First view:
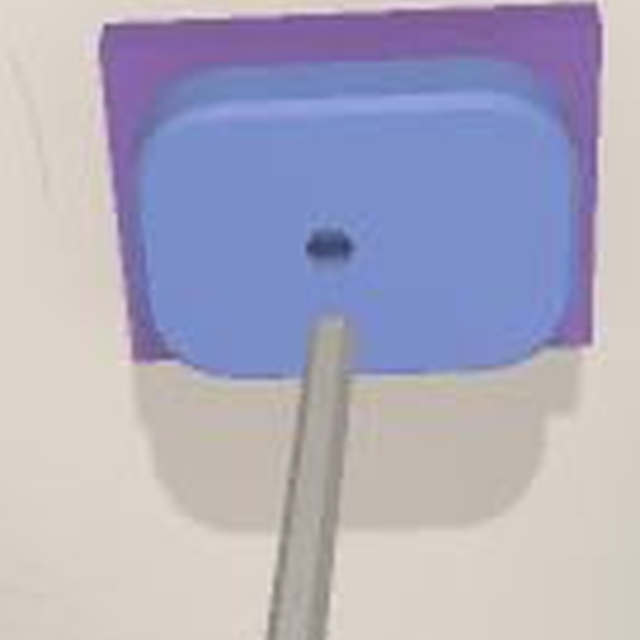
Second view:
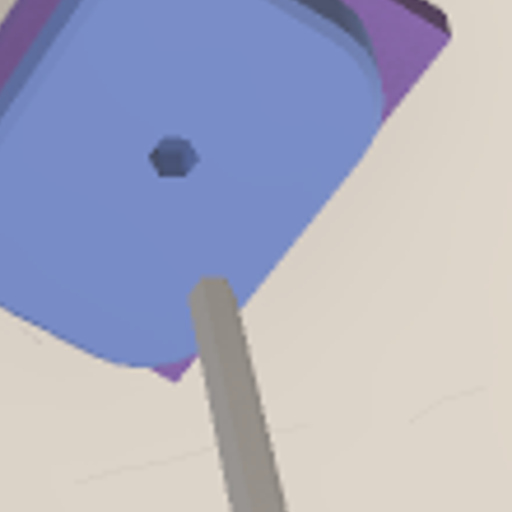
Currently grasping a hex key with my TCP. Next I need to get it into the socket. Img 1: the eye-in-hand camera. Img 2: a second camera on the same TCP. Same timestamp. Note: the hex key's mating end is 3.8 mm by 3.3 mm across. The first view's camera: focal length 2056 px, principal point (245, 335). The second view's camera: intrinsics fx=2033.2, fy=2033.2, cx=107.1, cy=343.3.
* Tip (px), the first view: (332, 333)
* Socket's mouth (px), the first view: (329, 248)
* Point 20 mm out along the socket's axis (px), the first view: (329, 380)
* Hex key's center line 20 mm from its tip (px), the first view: (315, 478)
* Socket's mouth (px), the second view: (173, 157)
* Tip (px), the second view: (211, 294)
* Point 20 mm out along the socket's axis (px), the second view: (179, 282)
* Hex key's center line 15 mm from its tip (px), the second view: (235, 401)
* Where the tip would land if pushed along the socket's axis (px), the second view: (203, 179)
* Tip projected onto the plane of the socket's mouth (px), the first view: (332, 215)
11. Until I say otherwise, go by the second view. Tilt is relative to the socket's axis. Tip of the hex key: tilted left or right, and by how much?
Left by 4°
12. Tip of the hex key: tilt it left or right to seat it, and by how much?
Right by 4°
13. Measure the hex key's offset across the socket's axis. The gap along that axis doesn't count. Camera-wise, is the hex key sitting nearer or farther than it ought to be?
farther
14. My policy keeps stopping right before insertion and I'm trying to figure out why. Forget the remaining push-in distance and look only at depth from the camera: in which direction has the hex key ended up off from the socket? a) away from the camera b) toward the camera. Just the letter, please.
a
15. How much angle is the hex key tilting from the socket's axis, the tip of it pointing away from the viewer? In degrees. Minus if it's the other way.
1
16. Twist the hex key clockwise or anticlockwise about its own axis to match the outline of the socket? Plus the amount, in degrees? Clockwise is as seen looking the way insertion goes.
0 degrees
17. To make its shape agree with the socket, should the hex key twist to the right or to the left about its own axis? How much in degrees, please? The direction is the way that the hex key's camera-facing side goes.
0 degrees
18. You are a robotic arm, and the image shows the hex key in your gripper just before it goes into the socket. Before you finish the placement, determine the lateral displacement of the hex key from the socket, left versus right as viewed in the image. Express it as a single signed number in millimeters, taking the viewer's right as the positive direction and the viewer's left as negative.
+2.4 mm
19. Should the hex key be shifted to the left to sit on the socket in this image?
Yes
